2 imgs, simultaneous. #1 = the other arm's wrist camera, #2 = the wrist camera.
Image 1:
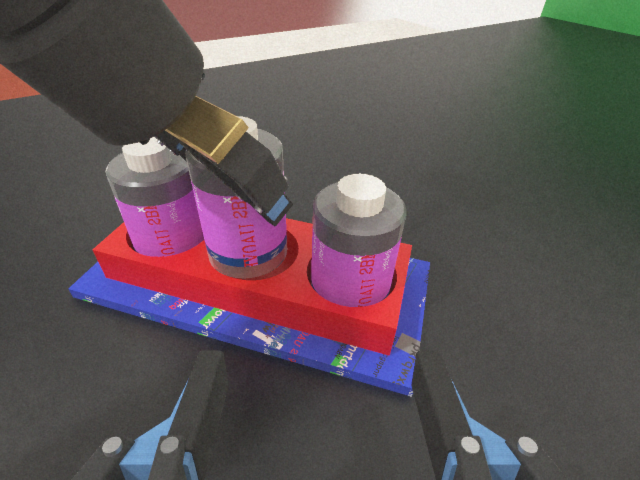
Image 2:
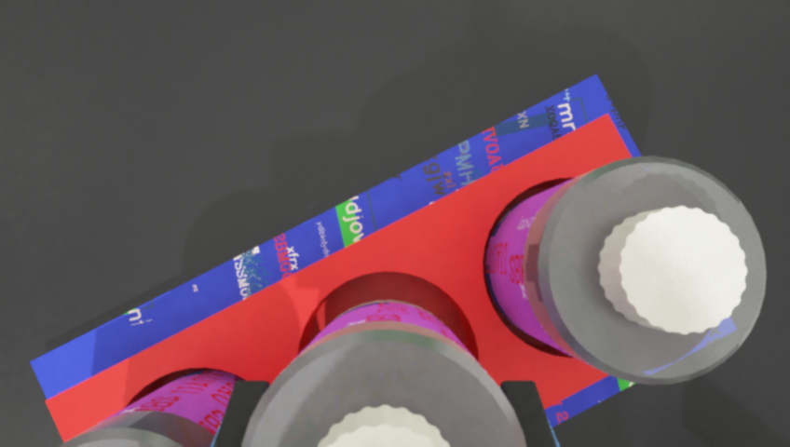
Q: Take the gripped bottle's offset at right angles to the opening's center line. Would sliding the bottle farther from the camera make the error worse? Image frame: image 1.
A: No
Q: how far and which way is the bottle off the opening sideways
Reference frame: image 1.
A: 5 mm left
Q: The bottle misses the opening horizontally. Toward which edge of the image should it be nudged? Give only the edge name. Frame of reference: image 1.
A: right
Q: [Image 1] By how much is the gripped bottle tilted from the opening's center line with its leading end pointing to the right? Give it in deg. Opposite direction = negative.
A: 0.3
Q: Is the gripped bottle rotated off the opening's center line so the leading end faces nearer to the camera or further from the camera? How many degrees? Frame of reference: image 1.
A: Nearer, 0.5 degrees
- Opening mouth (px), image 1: (255,249)
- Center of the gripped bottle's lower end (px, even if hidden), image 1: (248,252)
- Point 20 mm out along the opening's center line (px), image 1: (253,228)
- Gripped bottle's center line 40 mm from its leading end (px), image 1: (242,207)
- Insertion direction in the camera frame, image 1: [-0.03, 0.76, 0.65]
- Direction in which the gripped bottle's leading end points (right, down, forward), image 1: [-0.02, 0.76, 0.65]
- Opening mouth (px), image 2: (388,362)
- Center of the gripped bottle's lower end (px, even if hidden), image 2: (386,381)
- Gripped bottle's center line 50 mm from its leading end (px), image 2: (385,425)
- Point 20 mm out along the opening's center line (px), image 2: (388,374)
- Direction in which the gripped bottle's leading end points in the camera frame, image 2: [0.01, 0.07, 1.00]
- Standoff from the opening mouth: 1 mm
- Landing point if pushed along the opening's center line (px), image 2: (386,381)
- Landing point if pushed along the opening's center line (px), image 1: (248,252)
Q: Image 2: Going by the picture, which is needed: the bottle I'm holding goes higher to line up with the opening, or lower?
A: higher
